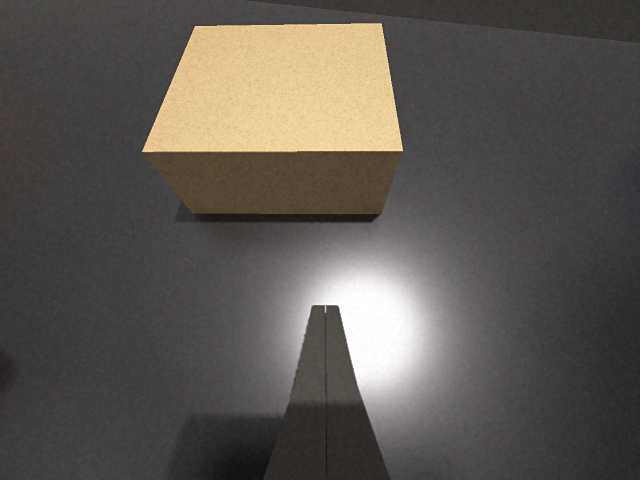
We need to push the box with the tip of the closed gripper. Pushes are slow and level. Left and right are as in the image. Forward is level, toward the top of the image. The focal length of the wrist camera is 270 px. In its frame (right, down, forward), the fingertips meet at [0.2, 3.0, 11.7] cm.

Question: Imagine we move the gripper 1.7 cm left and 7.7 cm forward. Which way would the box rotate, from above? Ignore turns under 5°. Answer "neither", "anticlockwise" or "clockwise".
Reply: neither
